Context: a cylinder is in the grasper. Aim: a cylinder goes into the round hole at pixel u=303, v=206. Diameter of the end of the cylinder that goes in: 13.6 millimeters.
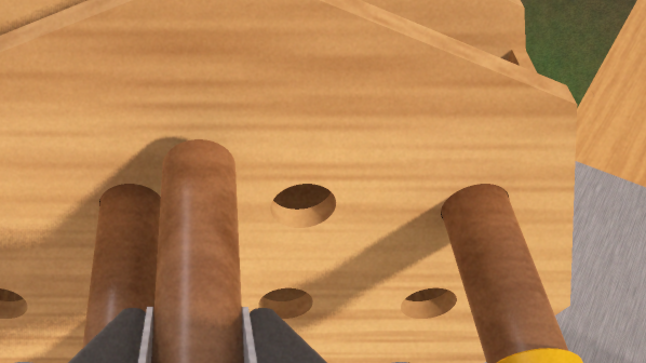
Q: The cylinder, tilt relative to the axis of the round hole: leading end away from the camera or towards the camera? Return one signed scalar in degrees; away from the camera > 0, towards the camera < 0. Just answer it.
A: +1

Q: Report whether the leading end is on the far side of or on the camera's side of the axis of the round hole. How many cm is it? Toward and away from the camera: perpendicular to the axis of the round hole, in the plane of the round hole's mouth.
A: Camera's side, 2.1 cm

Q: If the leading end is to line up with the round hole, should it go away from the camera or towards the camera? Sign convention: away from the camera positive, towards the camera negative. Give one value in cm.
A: +2.1

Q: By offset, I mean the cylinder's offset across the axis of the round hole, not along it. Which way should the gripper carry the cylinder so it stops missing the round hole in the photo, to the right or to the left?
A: It should carry it to the right.
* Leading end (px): [199, 167]
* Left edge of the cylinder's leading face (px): [162, 170]
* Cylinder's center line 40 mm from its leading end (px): [197, 352]
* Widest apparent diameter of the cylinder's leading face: 73 px
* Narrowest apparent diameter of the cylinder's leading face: 54 px
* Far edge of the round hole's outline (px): [303, 227]
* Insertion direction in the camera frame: [0.00, -0.78, 0.62]
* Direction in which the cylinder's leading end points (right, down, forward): [0.01, -0.77, 0.64]
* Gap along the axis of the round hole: 0.7 cm
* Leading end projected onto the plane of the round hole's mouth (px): [198, 140]
